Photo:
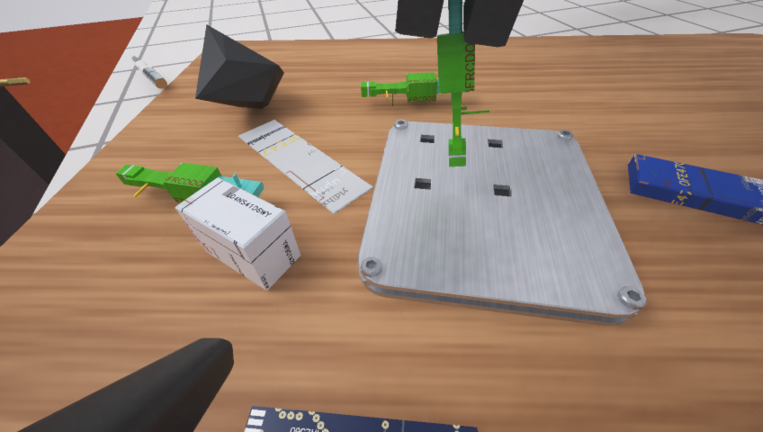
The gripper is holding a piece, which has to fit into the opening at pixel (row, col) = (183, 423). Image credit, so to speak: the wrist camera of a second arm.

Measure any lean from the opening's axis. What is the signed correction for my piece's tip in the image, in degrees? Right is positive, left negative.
-10°
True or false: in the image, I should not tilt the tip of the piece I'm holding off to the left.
False
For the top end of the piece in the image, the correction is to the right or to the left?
right
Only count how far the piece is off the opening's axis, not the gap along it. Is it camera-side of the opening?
Yes.
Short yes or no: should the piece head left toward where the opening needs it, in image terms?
Yes
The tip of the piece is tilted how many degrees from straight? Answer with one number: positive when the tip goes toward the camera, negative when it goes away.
+15°
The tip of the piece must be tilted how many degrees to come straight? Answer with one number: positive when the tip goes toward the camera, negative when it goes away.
-15°
